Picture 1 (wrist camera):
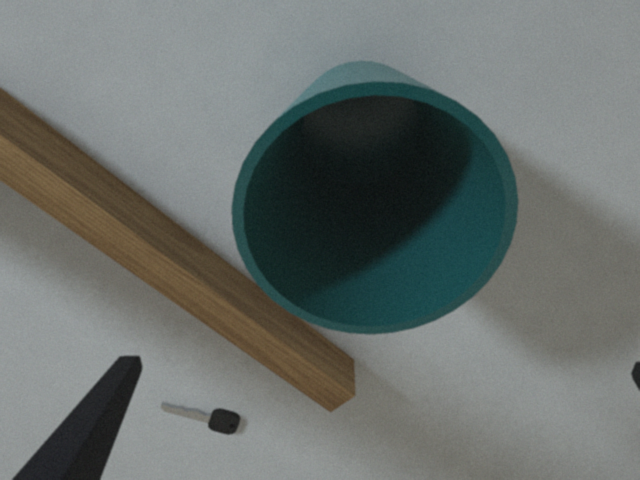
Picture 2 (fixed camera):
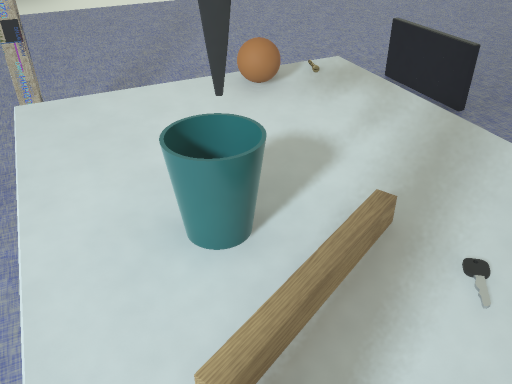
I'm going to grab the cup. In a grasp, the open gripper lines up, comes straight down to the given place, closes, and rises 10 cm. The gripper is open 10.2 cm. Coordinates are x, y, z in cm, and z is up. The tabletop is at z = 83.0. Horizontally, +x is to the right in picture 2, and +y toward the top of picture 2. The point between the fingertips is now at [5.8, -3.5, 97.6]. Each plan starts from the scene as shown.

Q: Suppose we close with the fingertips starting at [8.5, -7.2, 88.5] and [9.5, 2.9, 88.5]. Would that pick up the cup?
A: No.

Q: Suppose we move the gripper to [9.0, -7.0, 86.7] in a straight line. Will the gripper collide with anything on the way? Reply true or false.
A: true

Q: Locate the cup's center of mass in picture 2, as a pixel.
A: [216, 187]

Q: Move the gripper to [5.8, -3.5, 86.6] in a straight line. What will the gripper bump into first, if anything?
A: Nothing

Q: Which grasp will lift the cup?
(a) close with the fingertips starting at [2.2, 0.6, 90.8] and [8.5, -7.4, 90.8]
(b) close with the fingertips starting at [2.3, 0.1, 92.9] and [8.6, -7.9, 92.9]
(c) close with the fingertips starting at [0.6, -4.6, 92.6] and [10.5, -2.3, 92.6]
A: (a)

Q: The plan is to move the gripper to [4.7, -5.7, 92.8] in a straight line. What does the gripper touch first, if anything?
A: Nothing

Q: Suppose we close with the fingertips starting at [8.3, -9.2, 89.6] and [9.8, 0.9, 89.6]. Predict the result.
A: It slips out as the fingers close.

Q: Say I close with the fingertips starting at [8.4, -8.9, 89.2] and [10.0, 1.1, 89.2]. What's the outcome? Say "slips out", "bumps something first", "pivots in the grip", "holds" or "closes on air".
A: slips out

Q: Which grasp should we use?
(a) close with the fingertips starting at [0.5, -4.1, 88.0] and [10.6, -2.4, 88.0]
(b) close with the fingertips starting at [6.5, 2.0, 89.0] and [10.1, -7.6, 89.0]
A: (a)
